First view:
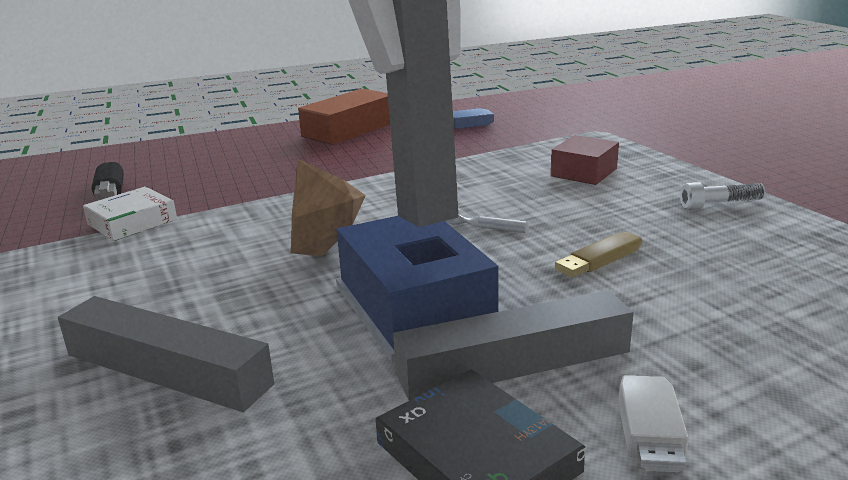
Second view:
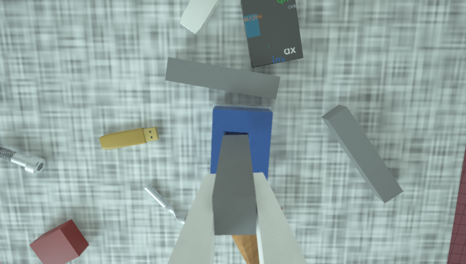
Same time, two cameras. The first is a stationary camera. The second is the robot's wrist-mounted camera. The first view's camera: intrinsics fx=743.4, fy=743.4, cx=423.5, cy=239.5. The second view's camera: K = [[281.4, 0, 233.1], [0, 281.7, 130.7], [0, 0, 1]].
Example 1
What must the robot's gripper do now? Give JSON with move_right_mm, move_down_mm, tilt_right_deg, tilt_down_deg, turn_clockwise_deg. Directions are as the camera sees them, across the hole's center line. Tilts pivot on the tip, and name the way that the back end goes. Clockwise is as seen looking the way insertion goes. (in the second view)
{"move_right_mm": 0.6, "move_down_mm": 1.8, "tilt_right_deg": 1, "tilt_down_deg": -5, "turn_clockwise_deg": 4}
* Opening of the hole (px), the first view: (426, 250)
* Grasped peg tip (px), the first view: (427, 216)
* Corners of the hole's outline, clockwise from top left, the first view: (396, 246), (437, 236), (456, 254), (414, 264)
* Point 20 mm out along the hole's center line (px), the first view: (424, 208)
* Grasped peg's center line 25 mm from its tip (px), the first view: (423, 160)
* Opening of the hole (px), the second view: (236, 144)
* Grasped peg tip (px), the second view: (235, 146)
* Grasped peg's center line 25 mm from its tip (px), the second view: (235, 158)
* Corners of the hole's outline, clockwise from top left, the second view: (224, 131), (249, 132), (247, 156), (223, 155)
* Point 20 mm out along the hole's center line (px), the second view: (236, 150)
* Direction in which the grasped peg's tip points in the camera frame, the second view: [0.01, -0.27, 0.96]
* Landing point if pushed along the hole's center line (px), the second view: (235, 142)
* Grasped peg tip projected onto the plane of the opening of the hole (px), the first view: (429, 251)
